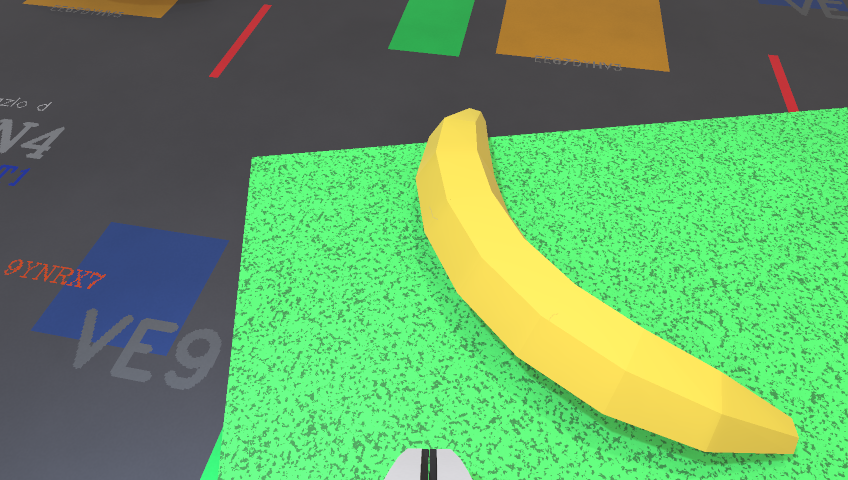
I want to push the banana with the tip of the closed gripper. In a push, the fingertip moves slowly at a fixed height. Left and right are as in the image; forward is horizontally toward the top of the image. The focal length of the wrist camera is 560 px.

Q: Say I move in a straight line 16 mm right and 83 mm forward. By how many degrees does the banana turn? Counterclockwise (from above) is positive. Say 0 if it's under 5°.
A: -16
